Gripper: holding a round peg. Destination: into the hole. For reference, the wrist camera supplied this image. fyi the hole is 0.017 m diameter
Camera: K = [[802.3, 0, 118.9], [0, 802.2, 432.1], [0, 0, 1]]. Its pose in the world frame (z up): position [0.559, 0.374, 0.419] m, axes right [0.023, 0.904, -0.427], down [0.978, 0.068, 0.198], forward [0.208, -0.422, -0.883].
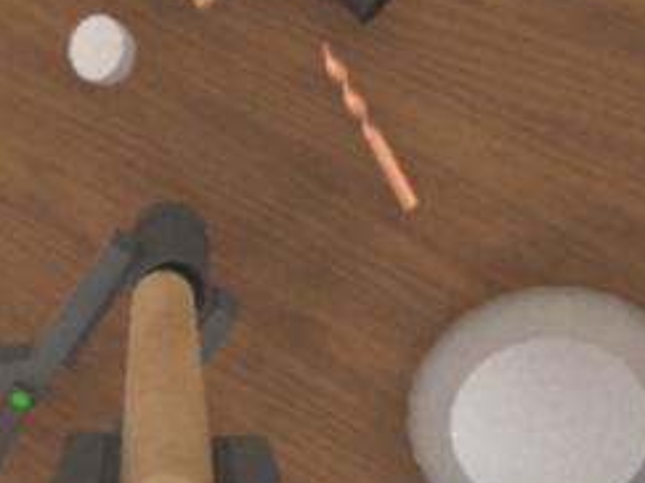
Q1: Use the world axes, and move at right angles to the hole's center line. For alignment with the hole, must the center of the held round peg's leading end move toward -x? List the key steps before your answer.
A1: Move to the right ≈ 2.1 mm, along [-0.02, 0.93, -0.37]
Move further from the camera ≈ 3.4 mm, along [0.95, -0.10, -0.29]
x: 2.1 × -0.02 + 3.4 × 0.95 = 3.2 mm
Answer: no
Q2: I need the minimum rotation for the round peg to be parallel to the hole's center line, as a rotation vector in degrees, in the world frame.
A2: [0, 0, 0]
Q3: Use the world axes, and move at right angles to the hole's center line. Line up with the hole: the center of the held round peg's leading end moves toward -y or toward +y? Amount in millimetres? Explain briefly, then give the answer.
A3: Move to the right ≈ 2.1 mm, along [-0.02, 0.93, -0.37]
Move further from the camera ≈ 3.4 mm, along [0.95, -0.10, -0.29]
y: 2.1 × 0.93 + 3.4 × -0.1 = 1.6 mm
Answer: +y, 1.6 mm
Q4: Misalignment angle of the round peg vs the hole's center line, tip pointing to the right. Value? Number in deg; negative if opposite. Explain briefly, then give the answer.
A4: Tip at [162, 298]
50 mm back along its center line: [164, 397]
If it were straight, that would be at [164, 397]
The difference has a component of 0.0 px to the right
At about 5.59 px/mm, that's 0.0 / 5.59 = 0.0 mm
Its back end leans asin(0.0 / 50) = 0° that way
Answer: 0
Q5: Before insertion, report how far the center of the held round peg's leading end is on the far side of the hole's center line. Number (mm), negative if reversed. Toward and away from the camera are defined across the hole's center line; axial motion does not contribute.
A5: -3.4
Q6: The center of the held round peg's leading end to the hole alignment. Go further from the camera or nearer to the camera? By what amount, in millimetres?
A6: further, 3.4 mm
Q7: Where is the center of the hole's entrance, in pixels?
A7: [171, 295]
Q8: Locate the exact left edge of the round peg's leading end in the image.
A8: [140, 299]
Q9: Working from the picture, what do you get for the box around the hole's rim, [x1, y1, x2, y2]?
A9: [137, 261, 206, 326]
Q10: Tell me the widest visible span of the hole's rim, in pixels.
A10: 69 px
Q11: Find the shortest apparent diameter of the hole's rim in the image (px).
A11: 65 px
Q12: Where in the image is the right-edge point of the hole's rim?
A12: [206, 293]
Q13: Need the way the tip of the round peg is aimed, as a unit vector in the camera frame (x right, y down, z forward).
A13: [0.04, -0.50, 0.86]
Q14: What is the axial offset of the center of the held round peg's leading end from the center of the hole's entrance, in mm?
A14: 11.0 mm
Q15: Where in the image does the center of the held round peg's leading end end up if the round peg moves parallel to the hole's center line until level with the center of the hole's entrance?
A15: [162, 282]
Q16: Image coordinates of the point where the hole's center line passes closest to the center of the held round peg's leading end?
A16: [172, 311]
